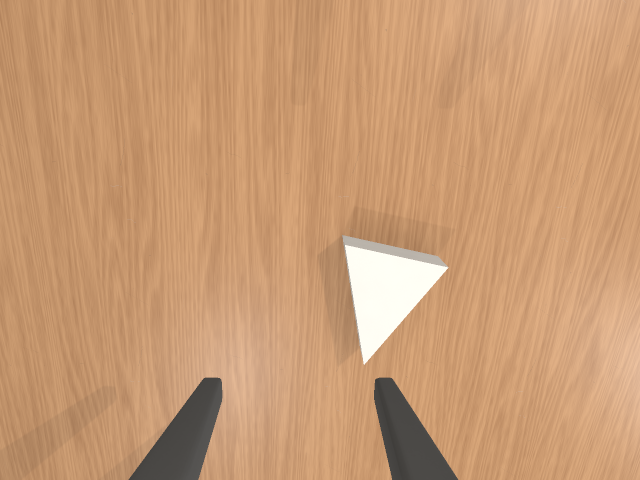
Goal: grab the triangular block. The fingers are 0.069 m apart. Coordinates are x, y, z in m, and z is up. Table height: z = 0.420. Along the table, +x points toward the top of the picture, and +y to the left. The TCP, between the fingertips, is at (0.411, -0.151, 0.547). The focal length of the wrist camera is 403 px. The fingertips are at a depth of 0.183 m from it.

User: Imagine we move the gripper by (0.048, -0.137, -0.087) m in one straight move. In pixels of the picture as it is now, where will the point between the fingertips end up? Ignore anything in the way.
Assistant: (516, 231)

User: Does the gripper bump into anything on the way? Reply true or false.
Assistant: false

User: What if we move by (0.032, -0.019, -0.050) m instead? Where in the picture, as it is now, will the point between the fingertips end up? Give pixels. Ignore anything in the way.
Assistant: (334, 279)

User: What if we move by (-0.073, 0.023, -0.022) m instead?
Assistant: (259, 475)
